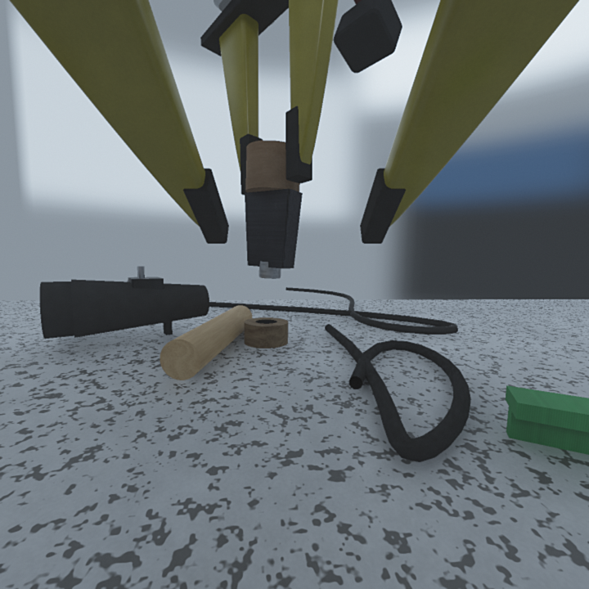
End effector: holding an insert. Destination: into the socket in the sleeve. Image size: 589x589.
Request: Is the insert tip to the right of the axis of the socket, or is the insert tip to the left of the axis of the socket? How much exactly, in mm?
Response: Right, 1.7 mm

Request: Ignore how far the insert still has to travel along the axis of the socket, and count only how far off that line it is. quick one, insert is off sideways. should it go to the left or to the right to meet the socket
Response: to the left

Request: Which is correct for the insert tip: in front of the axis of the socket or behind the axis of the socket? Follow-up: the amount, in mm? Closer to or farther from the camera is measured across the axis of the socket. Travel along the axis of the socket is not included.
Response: Can't tell exactly from this view: probably between 9.0 mm in front and 4.0 mm behind. I'd look again from closer, or from another side.
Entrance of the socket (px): (266, 321)
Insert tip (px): (269, 277)
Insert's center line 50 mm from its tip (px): (273, 187)
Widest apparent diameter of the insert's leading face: 21 px
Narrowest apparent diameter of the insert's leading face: 2 px
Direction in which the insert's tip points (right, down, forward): [-0.05, 0.99, 0.14]
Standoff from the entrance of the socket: 26.5 mm
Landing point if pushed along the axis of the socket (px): (269, 322)
